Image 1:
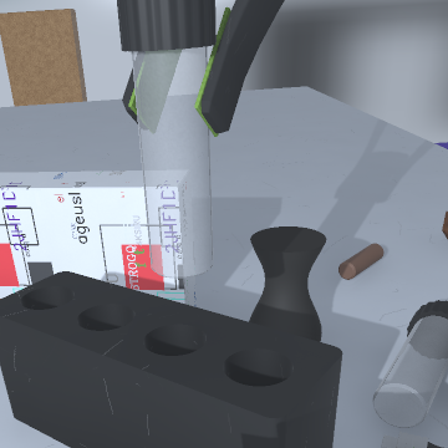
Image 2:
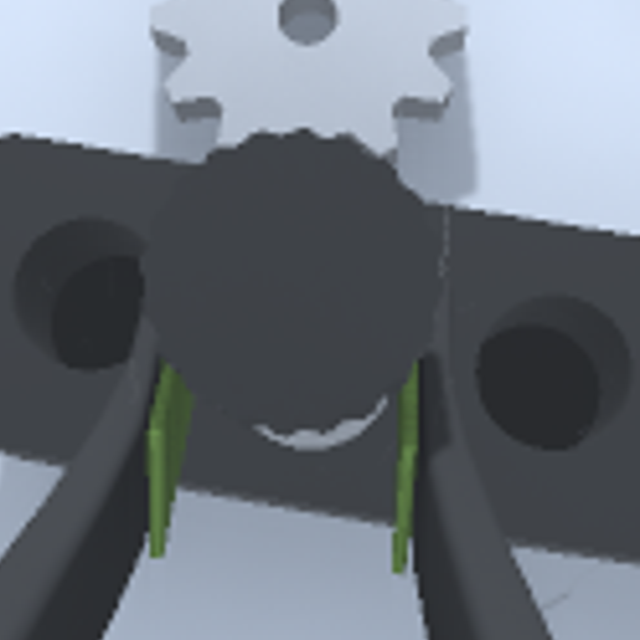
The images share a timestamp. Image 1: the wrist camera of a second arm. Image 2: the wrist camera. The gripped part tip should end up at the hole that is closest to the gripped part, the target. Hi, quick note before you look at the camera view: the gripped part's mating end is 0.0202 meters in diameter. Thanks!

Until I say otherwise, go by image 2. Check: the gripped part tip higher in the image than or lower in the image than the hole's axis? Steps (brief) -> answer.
Lower end at (311, 367), hole at (320, 333)
Gap along the axis ≈ 23.4 mm
Pushed straight in, it lands at (314, 384)
Its miss has a component of 50.7 px toward the bottom of the picture
Scale that way ≈ 7.3 px/mm
Offset = 50.7 / 7.3 = 6.9 mm
=> Lower

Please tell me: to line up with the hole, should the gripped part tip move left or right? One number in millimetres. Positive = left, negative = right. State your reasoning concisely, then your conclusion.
Lower end at (311, 367), hole at (320, 333)
Gap along the axis ≈ 23.4 mm
Pushed straight in, it lands at (314, 384)
Its miss has a component of 5.8 px left
Scale that way ≈ 7.42 px/mm
Offset = 5.8 / 7.42 = 0.8 mm
=> -0.8

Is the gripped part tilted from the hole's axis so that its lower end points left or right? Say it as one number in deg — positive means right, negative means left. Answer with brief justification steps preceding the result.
Lower end at (311, 367)
50 mm back along its center line: (299, 314)
If it were straight, that would be at (299, 314)
The difference has a component of 0.0 px right
At about 10.49 px/mm, that's 0.0 / 10.49 = 0.0 mm
Its rear end leans asin(0.0 / 50) = 0° that way
=> 0
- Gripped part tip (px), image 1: (182, 267)
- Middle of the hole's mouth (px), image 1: (175, 339)
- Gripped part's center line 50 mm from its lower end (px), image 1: (172, 98)
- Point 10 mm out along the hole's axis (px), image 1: (173, 312)
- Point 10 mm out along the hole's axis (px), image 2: (319, 324)
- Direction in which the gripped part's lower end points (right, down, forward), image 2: [0.07, 0.24, 0.97]
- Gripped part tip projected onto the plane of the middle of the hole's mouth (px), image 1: (186, 330)
